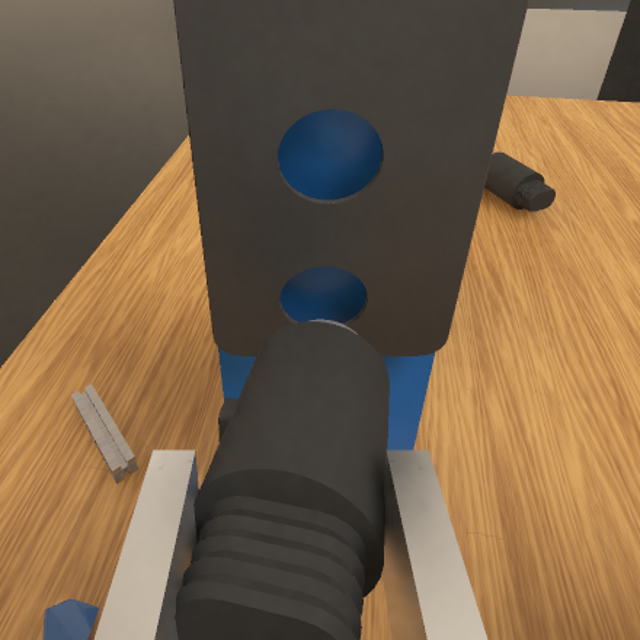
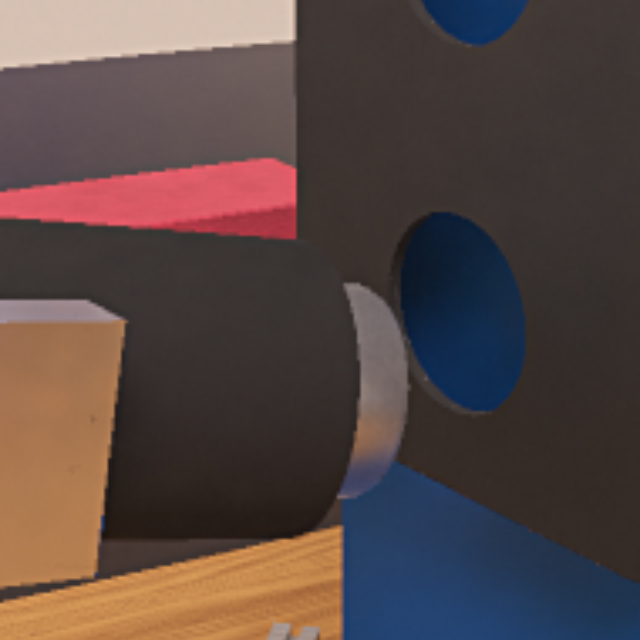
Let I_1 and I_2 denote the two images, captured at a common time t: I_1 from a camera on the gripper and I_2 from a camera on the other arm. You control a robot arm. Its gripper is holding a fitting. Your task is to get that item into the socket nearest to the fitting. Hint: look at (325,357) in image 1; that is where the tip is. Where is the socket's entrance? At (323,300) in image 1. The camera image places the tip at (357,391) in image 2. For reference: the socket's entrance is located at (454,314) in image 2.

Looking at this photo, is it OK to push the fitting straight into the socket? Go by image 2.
No. Swing the fitting's rear end 15 deg down in the image and 6 deg towards the camera, pivoting on its tip. Move the fitting 5.4 mm up in the image and 2.7 mm towards the camera. Then push it straight in.
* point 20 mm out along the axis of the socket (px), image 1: (328,360)
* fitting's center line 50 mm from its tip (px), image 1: (281,556)
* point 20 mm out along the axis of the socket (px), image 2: (311,351)
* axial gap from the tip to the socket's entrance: 13.8 mm
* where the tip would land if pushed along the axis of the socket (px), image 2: (452,364)
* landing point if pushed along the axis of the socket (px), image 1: (322,317)
